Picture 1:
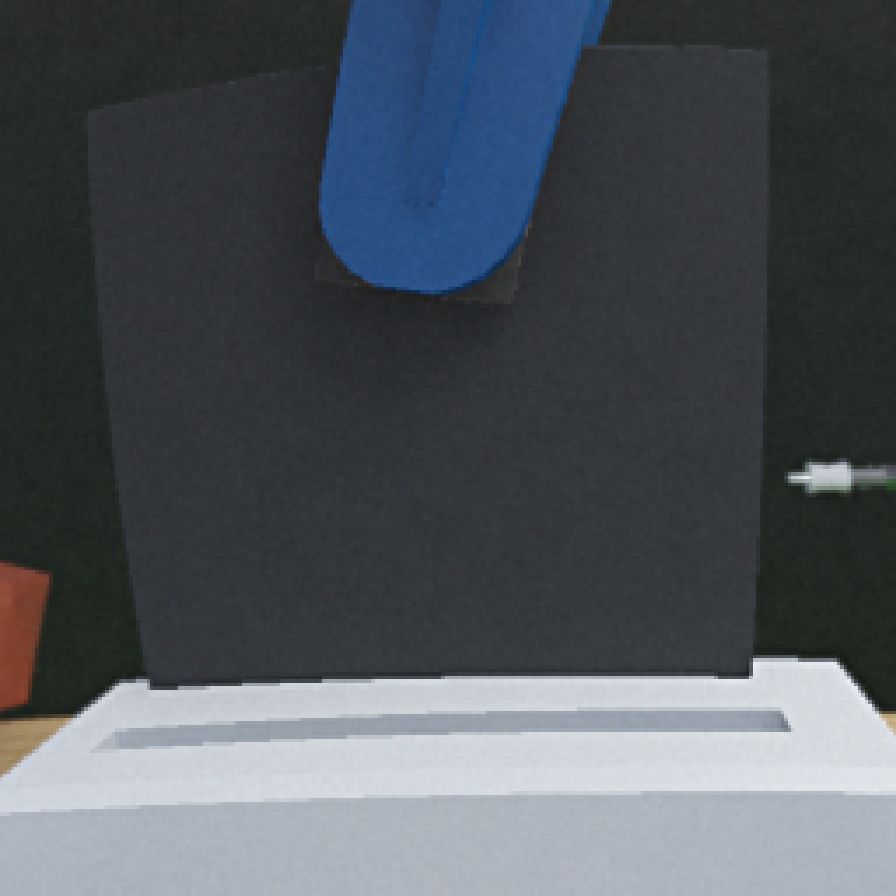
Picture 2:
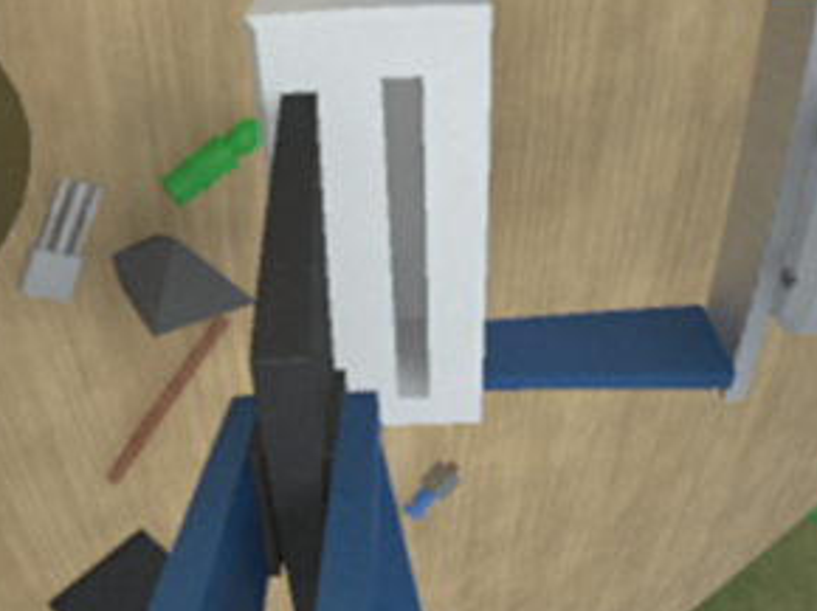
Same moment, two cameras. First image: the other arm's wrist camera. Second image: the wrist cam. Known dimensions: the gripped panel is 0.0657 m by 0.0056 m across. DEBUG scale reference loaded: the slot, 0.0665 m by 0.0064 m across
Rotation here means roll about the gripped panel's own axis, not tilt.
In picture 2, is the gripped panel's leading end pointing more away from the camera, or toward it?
Away
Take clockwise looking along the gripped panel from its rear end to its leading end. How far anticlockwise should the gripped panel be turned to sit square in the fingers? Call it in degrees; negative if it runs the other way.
2
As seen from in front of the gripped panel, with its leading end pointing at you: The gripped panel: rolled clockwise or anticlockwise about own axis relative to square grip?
Anticlockwise
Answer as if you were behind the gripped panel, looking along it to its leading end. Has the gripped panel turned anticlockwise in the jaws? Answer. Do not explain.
No
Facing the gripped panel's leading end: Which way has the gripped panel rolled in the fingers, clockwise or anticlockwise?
Anticlockwise
